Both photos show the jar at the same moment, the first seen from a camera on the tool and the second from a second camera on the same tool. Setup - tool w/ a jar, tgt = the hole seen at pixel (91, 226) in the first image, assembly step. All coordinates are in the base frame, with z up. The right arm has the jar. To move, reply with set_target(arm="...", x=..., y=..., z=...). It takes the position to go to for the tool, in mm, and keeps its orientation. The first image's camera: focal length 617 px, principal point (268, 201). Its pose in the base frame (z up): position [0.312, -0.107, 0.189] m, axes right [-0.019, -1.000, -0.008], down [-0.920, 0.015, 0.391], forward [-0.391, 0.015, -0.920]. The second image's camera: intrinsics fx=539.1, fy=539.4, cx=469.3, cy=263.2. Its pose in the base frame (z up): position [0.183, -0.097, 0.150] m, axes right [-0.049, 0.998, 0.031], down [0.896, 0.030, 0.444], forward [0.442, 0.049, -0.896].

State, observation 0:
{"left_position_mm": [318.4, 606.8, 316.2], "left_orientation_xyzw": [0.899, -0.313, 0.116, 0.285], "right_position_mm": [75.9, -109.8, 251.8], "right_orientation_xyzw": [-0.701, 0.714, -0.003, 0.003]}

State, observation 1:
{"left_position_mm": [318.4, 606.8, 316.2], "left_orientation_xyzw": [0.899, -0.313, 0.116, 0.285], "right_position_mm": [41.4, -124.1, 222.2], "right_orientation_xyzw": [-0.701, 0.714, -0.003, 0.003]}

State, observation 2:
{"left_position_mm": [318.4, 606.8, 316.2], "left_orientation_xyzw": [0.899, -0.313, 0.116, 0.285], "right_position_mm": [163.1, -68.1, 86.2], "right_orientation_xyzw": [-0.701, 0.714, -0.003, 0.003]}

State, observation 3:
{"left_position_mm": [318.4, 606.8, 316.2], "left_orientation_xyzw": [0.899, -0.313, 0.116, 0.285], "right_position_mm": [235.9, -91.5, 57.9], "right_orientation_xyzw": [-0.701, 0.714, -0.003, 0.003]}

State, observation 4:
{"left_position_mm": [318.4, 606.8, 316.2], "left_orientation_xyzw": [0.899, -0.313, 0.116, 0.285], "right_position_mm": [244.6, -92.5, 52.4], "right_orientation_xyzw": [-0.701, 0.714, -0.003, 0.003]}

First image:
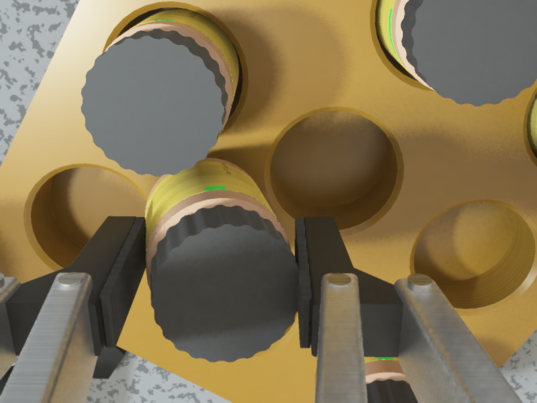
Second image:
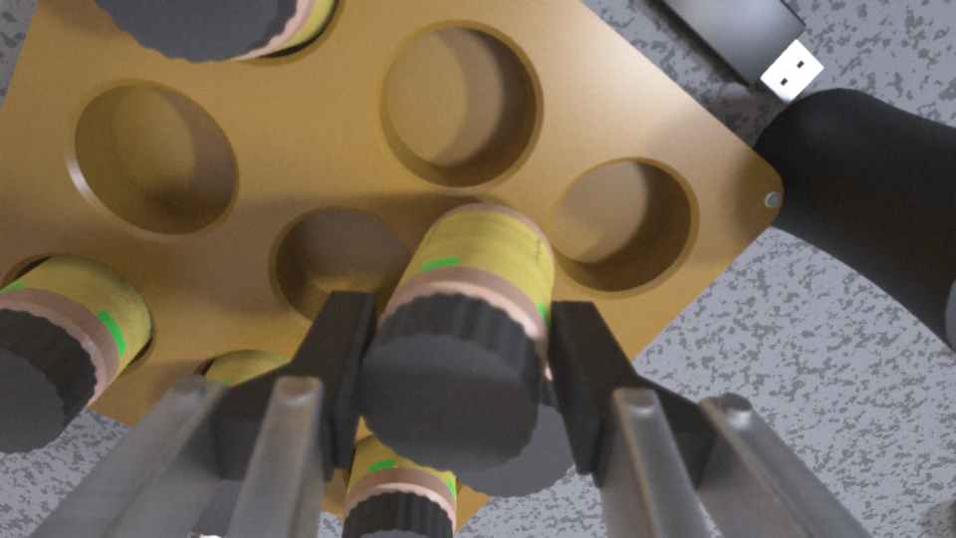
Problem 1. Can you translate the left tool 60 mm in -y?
set_target(arm="left", x=318.4, y=546.8, z=316.2)
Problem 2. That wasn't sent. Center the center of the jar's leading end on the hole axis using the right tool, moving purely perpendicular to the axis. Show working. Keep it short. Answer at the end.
Now at [244.6, -92.5, 52.4]
Move by [-6.6, 34.7, 0.0]
x: 244.6 - 6.6 = 238.0
y: -92.5 + 34.7 = -57.8
z: 52.4 + 0.0 = 52.4
Answer: set_target(arm="right", x=238.0, y=-57.8, z=52.4)
